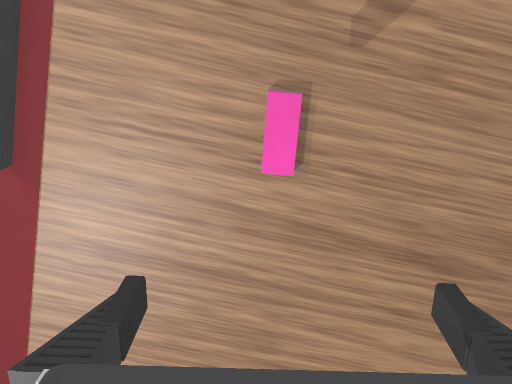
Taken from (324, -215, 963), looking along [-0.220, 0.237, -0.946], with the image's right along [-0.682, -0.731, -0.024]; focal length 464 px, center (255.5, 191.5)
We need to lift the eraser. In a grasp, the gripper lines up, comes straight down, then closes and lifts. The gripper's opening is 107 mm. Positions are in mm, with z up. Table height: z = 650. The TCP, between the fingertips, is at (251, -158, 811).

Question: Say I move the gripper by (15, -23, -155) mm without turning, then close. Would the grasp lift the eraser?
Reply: Yes.
